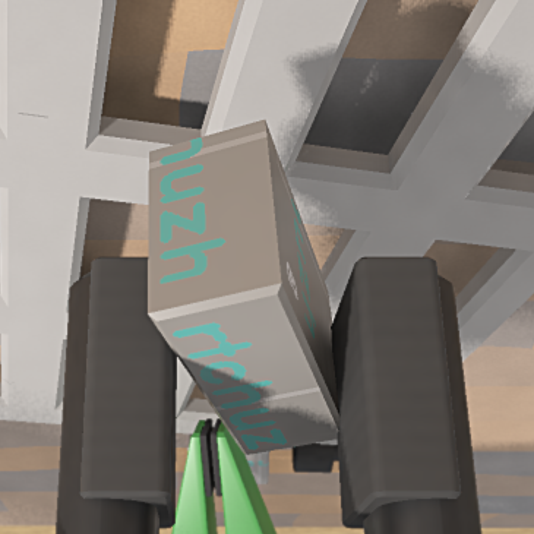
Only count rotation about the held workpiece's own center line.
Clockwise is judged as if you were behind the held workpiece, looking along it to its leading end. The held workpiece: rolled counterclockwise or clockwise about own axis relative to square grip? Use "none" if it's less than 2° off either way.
counterclockwise
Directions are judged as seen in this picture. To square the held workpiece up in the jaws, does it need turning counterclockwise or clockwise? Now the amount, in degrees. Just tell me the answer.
19° clockwise
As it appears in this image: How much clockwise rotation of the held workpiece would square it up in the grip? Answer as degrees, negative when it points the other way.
19
